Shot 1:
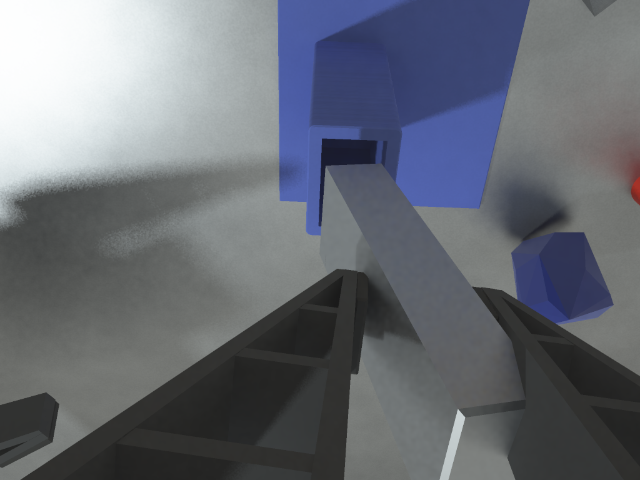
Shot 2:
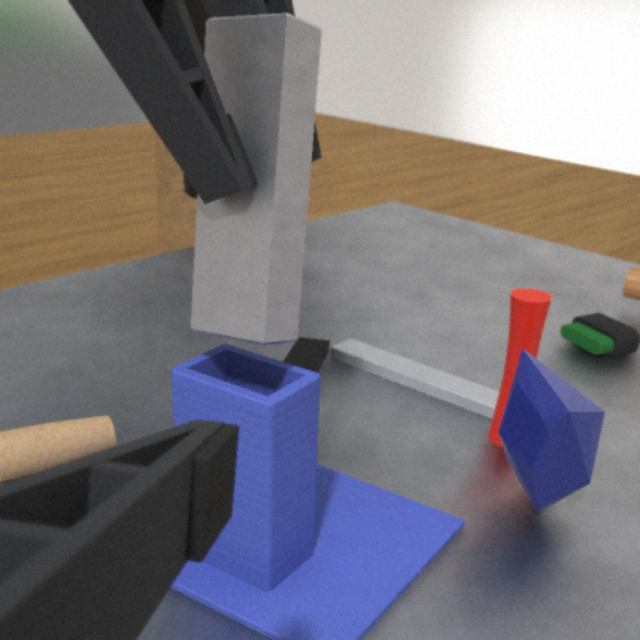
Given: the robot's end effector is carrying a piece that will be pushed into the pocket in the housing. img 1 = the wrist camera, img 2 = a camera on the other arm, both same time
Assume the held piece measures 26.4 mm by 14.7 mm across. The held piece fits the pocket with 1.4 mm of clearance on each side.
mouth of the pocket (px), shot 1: (351, 185)
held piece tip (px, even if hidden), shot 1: (348, 208)
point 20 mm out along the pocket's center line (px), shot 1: (353, 228)
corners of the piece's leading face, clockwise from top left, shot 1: (328, 167), (376, 165), (367, 245), (322, 249)
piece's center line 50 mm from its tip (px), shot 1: (414, 329)
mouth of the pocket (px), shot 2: (245, 371)
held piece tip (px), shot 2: (243, 336)
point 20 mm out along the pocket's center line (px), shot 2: (245, 305)
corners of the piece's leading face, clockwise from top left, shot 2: (195, 331), (226, 329), (292, 341), (263, 345)
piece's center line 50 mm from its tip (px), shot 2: (255, 151)
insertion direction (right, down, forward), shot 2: [-0.05, 0.89, 0.45]
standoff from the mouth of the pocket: 0.011 m
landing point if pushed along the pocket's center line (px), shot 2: (243, 372)
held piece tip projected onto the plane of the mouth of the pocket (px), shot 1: (347, 185)
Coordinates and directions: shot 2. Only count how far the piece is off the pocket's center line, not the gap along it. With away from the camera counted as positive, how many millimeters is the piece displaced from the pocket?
-1 mm
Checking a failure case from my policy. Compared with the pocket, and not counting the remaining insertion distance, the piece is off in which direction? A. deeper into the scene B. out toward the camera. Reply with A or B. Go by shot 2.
B
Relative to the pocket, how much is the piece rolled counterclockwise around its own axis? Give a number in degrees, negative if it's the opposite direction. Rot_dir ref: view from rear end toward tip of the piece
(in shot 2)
-2
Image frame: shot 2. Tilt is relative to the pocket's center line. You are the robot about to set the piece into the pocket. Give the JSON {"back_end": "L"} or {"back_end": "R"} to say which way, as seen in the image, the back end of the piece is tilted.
{"back_end": "R"}
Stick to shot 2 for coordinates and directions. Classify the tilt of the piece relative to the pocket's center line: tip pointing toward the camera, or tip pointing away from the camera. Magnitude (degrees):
toward, 14°
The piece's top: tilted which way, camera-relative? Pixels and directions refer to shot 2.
Away from the camera.
